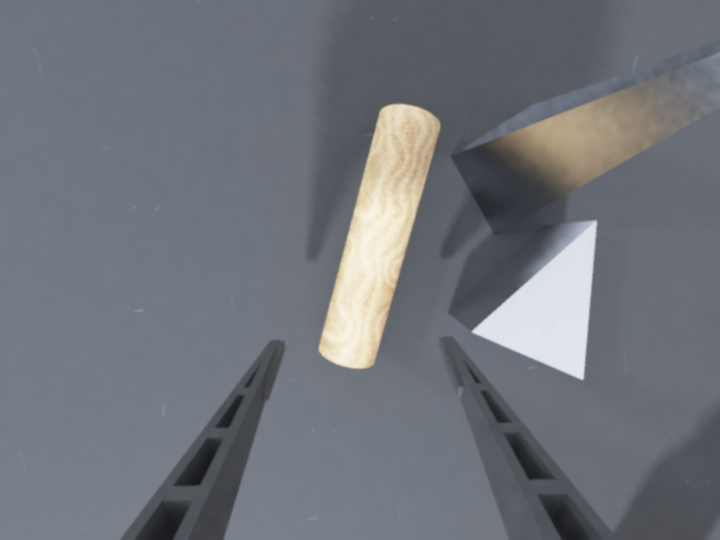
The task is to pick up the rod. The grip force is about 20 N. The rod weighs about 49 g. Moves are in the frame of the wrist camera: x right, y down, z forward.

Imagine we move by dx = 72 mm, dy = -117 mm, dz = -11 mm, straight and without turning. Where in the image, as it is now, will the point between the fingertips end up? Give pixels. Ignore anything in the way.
[545, 51]

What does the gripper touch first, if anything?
The steel pyramid
